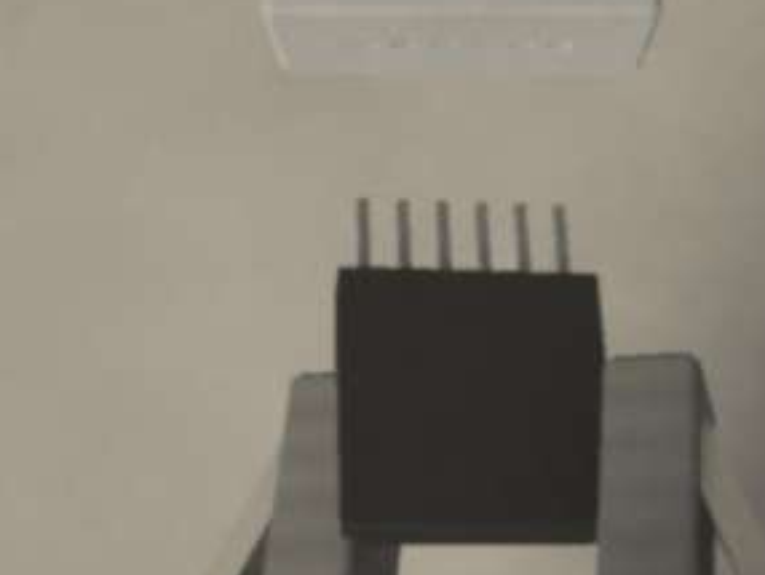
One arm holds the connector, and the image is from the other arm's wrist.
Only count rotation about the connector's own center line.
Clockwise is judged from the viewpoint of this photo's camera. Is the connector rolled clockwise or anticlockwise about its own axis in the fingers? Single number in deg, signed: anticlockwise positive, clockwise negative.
-24
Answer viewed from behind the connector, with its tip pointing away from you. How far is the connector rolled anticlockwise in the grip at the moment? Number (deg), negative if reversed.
-24
